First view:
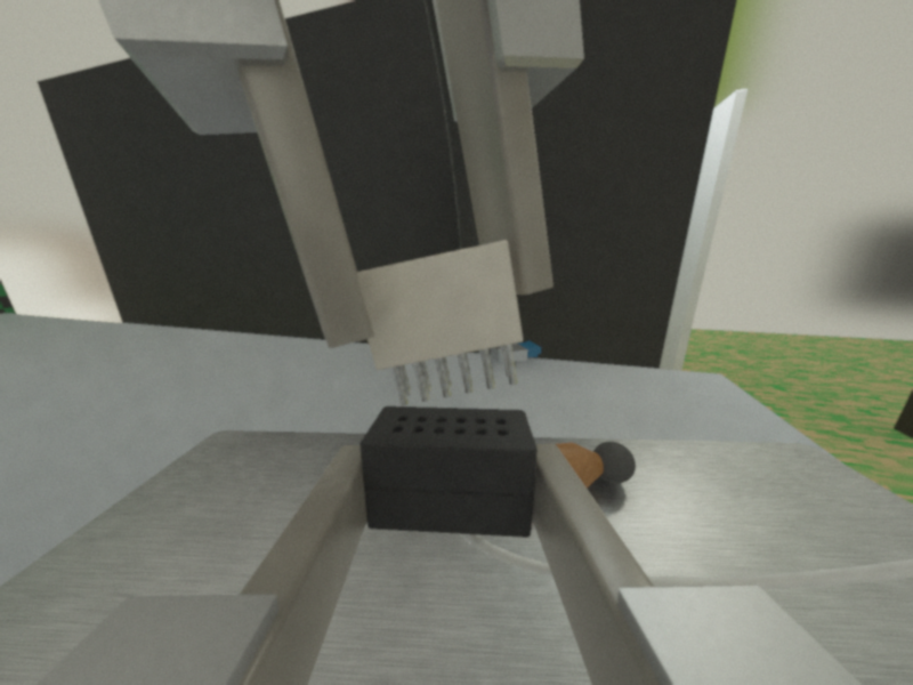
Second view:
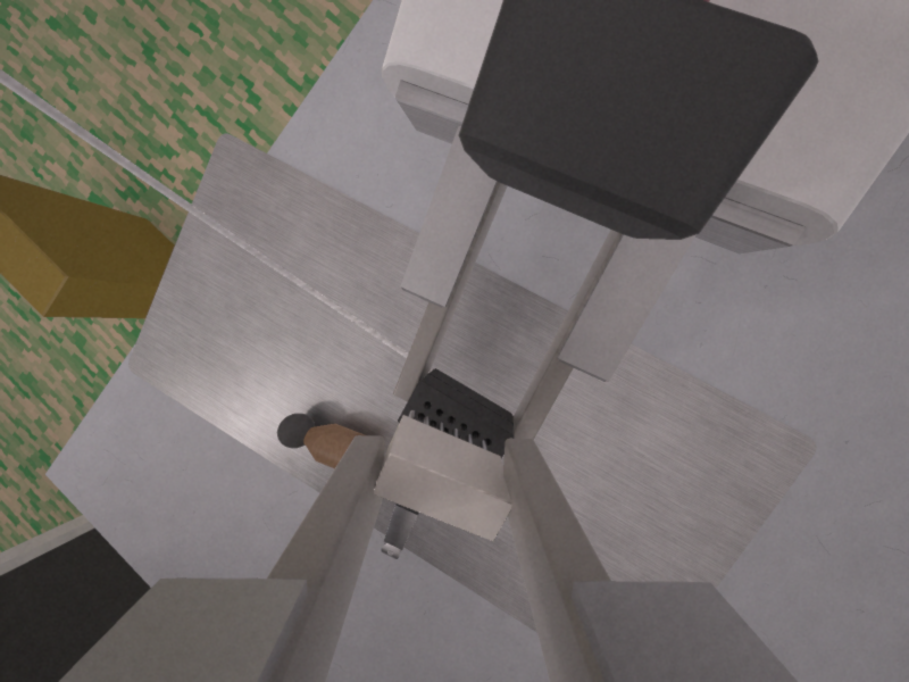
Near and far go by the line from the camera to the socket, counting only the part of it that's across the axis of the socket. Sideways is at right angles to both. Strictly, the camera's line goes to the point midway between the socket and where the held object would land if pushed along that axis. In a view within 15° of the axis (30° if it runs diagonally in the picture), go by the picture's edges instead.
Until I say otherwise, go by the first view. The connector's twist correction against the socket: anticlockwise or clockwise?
The twist correction is clockwise.
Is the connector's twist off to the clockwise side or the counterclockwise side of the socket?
counterclockwise
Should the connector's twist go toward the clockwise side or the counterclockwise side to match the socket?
clockwise
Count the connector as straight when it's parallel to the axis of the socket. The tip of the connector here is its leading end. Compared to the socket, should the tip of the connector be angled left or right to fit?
Left.
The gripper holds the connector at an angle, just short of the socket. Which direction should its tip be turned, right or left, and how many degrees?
Left, 11.5 degrees
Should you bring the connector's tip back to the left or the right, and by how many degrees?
The left, 11.5°
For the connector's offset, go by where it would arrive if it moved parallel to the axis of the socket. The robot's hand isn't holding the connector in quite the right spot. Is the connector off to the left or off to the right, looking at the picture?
It's off to the right.
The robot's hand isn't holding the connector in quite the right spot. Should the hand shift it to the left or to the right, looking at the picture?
It should shift it to the left.
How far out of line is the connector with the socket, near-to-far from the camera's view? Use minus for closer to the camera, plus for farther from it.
-1 mm
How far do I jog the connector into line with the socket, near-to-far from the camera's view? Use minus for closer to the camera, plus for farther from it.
+1 mm
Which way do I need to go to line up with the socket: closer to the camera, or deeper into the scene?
Deeper into the scene.
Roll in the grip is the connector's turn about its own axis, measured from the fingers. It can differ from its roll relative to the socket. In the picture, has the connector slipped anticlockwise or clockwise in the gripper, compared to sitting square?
clockwise
